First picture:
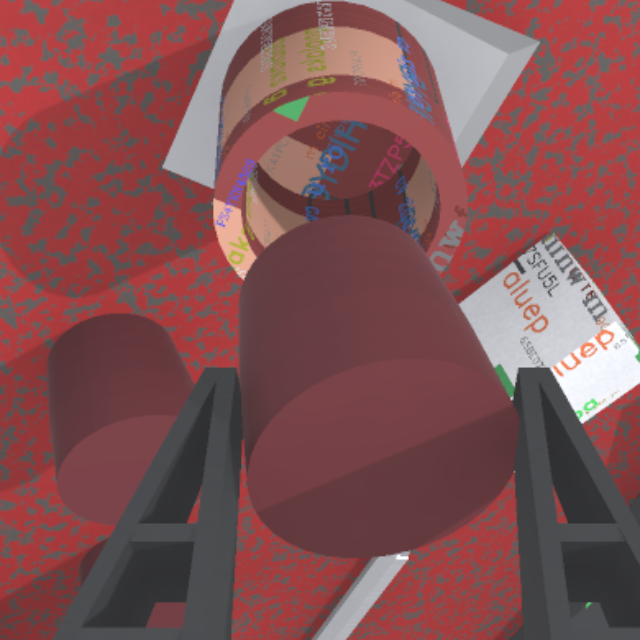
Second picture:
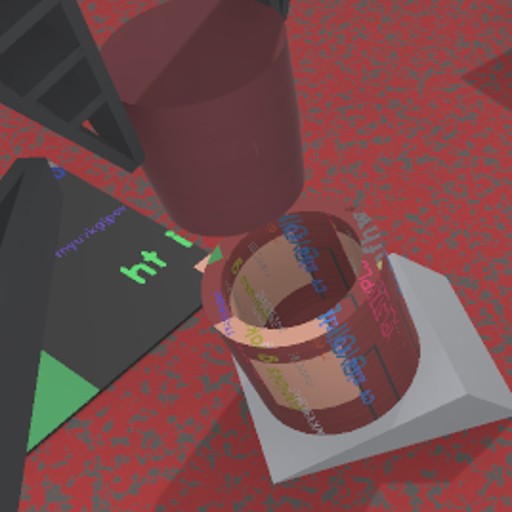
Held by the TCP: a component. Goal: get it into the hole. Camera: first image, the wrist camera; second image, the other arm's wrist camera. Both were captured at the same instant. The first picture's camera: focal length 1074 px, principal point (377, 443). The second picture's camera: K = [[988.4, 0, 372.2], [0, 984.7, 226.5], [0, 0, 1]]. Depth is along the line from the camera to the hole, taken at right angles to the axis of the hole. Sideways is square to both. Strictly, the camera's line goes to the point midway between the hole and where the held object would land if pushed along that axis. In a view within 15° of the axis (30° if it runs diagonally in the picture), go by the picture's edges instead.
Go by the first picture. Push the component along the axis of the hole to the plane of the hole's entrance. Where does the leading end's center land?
(329, 203)

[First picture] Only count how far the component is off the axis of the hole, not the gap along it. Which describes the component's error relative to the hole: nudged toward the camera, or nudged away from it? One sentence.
It's nudged toward the camera.

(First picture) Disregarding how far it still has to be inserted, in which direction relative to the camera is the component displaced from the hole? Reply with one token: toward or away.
toward

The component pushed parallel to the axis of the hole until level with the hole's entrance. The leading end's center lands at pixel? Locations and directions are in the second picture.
(278, 269)

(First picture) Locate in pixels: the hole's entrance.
(341, 214)

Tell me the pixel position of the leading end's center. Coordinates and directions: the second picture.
(234, 185)

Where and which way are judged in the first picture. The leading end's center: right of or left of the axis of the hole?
Left

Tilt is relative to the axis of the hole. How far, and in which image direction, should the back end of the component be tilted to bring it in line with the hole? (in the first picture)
7° to the left

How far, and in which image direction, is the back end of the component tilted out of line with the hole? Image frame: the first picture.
7° to the right

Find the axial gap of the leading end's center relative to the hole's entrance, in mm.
19

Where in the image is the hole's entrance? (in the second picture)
(290, 267)

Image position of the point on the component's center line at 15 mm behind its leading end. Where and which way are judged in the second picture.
(207, 100)

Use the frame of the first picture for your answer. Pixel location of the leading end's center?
(338, 301)

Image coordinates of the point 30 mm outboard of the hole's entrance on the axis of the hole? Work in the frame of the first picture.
(358, 380)

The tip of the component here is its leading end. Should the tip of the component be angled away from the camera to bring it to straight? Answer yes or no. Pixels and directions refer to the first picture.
yes

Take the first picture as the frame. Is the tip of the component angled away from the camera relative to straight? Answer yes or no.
no

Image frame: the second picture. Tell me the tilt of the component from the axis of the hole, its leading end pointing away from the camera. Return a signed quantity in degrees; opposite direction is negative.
-1
